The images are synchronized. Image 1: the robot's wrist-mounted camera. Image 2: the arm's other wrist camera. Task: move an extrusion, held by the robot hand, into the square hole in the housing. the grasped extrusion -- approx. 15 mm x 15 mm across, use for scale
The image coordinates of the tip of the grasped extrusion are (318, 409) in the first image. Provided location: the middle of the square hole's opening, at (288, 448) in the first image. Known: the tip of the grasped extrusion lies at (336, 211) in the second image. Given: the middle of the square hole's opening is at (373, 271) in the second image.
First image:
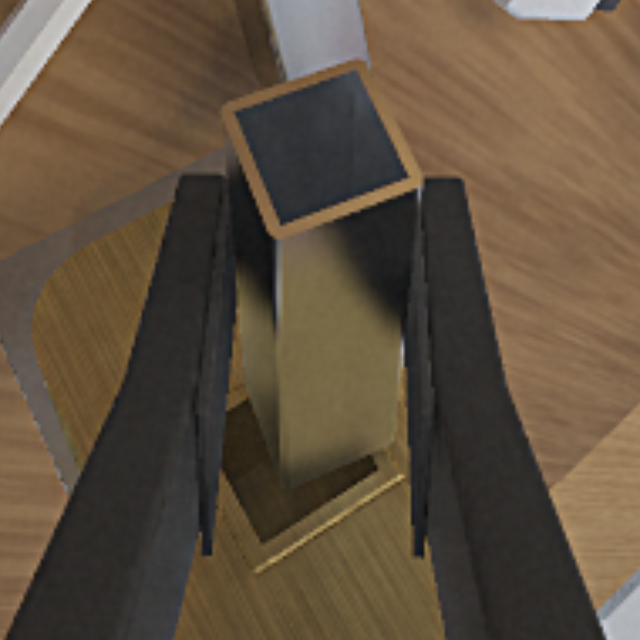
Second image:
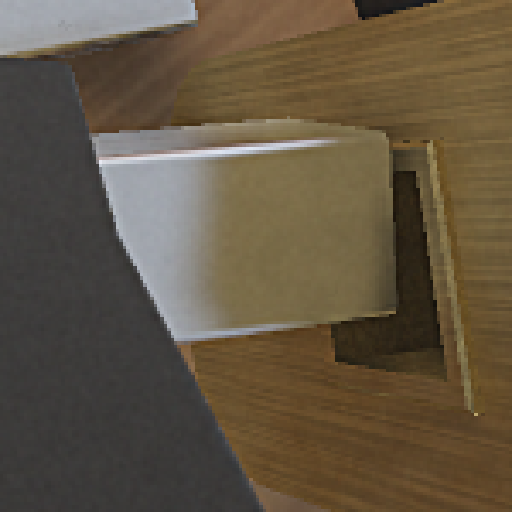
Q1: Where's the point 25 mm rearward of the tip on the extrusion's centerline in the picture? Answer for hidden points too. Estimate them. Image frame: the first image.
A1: (319, 323)
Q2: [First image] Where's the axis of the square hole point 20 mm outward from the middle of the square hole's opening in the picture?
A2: (279, 371)
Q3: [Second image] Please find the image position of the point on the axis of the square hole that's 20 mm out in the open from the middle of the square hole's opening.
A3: (159, 297)
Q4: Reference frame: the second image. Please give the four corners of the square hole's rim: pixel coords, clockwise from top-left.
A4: (309, 176), (416, 170), (448, 382), (335, 362)
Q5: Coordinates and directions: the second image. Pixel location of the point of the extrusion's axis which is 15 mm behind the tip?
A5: (184, 228)
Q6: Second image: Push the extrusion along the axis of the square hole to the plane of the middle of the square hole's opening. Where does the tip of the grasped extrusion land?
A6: (355, 209)
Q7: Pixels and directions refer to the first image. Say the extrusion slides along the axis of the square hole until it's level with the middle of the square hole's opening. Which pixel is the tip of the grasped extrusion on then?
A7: (318, 416)
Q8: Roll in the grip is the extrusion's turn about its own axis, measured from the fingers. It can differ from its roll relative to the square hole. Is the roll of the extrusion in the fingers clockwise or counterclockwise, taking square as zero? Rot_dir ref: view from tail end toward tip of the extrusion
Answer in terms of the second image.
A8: Counterclockwise
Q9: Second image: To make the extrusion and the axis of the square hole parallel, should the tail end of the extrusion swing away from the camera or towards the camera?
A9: Away
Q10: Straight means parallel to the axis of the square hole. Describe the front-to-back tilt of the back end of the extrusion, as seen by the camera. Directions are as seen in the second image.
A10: Leaning toward the camera
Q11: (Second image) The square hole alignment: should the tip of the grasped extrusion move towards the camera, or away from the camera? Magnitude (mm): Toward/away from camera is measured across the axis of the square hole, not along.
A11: 1 mm towards
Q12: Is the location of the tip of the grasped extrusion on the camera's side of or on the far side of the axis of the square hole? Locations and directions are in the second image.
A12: Far side
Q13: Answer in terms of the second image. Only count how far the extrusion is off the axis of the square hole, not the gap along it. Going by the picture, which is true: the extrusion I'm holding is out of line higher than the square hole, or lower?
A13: higher
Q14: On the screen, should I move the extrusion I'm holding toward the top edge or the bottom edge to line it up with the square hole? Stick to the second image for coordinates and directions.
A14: bottom
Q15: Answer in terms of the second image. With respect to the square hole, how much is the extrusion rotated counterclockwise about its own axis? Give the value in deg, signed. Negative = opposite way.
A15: -9
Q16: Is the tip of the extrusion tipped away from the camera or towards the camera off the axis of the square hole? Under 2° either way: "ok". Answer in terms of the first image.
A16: Away
